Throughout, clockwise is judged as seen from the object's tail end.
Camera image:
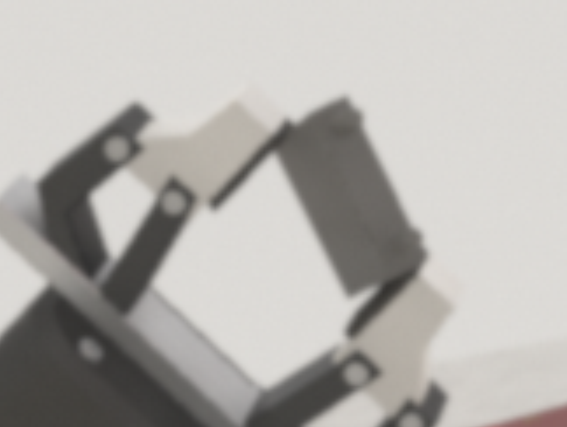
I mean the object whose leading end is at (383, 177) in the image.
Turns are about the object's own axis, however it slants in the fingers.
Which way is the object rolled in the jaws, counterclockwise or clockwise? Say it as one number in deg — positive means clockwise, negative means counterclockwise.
-21
